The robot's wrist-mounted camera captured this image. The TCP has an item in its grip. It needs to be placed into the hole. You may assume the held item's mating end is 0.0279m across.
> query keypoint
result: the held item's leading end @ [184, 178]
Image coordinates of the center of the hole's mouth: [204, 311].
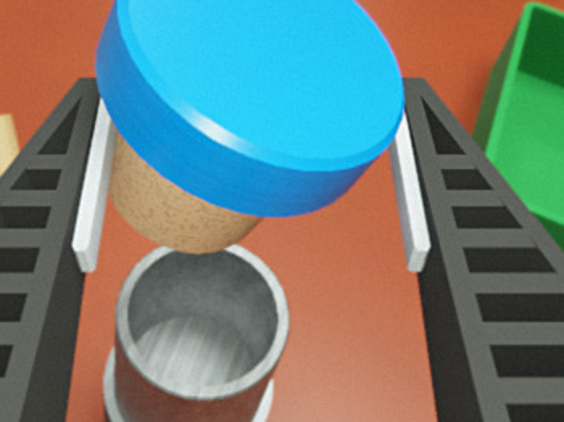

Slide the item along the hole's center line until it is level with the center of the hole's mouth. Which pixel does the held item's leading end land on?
[169, 294]
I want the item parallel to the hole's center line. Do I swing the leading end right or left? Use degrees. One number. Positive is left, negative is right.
-15
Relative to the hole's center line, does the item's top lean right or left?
right
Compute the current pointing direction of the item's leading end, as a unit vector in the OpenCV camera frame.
[-0.40, 0.62, 0.67]
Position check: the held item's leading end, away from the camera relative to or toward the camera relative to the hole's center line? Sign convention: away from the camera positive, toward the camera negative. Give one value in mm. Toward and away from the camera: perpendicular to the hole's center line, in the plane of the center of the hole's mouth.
2
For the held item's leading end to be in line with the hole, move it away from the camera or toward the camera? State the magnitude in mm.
toward, 2 mm
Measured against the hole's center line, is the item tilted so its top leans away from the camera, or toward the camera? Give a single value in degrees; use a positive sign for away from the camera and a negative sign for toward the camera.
2
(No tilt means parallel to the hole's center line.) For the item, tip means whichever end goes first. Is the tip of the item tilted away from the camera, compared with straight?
No
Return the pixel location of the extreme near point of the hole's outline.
[192, 385]
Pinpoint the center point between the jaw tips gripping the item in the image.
[251, 90]
